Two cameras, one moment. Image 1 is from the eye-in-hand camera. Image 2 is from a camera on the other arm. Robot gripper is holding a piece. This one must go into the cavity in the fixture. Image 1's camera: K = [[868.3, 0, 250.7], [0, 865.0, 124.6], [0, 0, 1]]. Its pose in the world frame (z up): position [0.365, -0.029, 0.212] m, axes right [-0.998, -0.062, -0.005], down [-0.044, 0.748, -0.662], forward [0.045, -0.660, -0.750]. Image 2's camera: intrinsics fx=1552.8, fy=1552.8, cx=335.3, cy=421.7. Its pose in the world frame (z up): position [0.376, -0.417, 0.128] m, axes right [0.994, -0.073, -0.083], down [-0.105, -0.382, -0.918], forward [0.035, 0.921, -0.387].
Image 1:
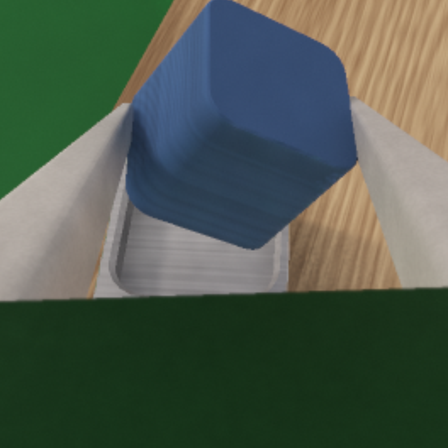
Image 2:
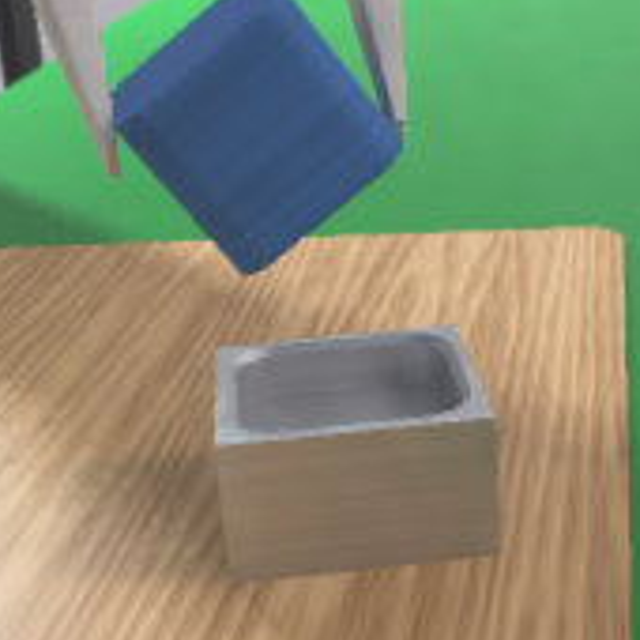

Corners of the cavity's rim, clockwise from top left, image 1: (134, 163), (278, 170), (272, 298), (109, 289)
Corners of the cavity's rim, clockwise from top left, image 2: (232, 352), (438, 331), (469, 408), (235, 433)
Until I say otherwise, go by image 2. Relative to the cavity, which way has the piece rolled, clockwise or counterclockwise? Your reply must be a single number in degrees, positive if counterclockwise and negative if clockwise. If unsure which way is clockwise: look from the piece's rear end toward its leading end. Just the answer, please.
5
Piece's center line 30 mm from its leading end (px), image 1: (274, 89)
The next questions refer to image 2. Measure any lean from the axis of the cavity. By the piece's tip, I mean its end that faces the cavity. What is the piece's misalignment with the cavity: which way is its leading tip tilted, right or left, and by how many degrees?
Right, 33 degrees
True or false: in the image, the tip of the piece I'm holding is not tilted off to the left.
True
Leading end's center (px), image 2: (312, 192)
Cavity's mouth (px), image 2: (343, 378)
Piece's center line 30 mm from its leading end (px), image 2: (202, 60)
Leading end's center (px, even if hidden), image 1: (198, 169)
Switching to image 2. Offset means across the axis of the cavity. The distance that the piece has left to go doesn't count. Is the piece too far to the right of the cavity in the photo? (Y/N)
N
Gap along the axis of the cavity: 33 mm
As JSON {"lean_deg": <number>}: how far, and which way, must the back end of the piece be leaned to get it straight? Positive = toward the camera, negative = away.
{"lean_deg": -6}
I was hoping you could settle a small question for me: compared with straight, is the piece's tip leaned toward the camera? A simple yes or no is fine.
No
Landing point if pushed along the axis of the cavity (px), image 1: (205, 249)
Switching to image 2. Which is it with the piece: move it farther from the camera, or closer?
Move it closer to the camera, 7 mm.
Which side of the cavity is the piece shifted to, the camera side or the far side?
The far side, 7 mm.
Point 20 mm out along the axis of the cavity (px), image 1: (194, 179)
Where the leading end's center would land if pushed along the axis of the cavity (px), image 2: (328, 366)
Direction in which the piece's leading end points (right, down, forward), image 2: [0.61, 0.69, 0.40]
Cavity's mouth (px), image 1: (198, 226)
